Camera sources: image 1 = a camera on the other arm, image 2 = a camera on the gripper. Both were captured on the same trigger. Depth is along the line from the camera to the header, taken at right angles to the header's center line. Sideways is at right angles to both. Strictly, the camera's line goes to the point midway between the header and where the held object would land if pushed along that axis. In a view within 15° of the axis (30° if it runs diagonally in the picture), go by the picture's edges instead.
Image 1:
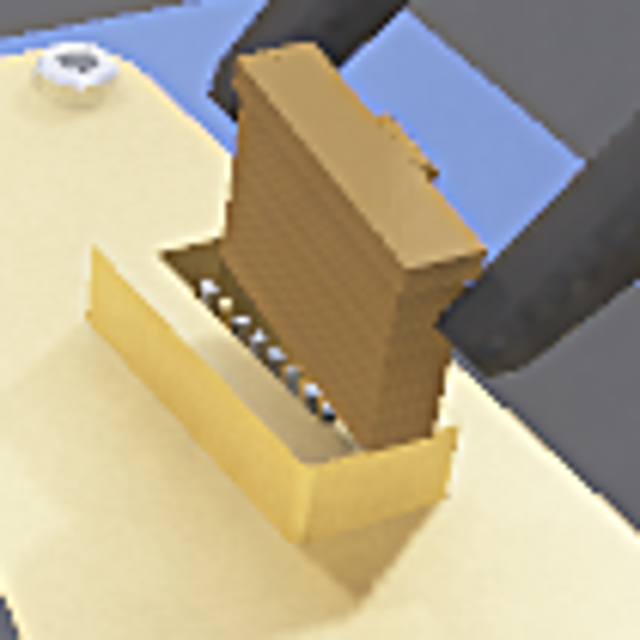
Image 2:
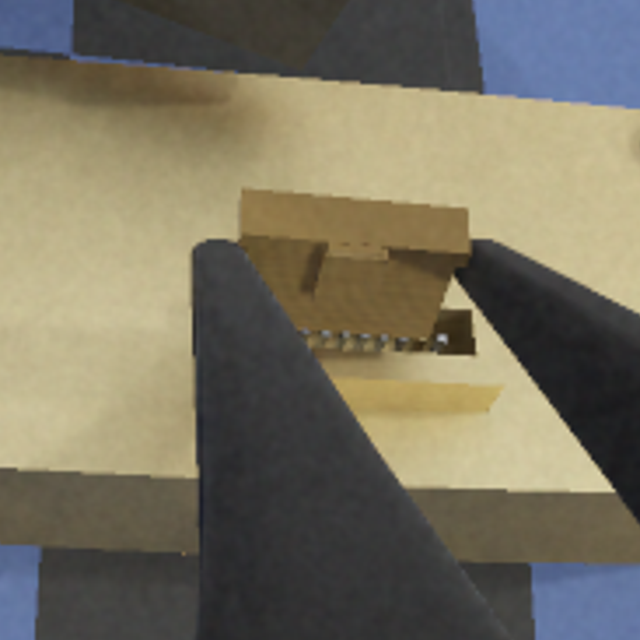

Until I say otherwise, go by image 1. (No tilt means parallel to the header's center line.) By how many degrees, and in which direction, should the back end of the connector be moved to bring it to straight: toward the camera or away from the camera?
6°, away from the camera
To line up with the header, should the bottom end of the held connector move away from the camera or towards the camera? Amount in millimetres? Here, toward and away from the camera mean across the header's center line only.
4 mm away
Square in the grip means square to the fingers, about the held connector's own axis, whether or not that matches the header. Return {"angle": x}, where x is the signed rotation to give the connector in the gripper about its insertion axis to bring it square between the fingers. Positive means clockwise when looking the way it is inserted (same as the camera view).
{"angle": -6}
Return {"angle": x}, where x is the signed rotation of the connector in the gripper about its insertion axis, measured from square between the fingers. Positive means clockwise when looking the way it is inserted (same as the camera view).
{"angle": 6}
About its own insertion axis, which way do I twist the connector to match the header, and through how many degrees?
Counterclockwise, through 5 degrees.
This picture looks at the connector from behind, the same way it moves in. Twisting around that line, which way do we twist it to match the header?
Counterclockwise.
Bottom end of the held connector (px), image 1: (322, 346)
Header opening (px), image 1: (269, 326)
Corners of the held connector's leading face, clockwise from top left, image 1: (219, 259), (283, 243), (433, 440), (365, 458)
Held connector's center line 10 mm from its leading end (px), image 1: (344, 217)
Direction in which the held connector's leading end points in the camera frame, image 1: [-0.02, 0.73, 0.68]
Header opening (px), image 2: (379, 327)
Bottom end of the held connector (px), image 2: (330, 313)
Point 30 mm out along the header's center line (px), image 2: (474, 149)
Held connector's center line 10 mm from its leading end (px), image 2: (347, 253)
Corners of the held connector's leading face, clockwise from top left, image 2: (232, 285), (426, 301), (427, 341), (231, 324)
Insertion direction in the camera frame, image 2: [-0.08, 0.53, 0.84]
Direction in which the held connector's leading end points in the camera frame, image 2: [0.00, 0.58, 0.82]
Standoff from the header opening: 2 mm
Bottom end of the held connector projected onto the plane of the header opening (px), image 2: (324, 324)
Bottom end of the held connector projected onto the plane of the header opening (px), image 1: (318, 374)
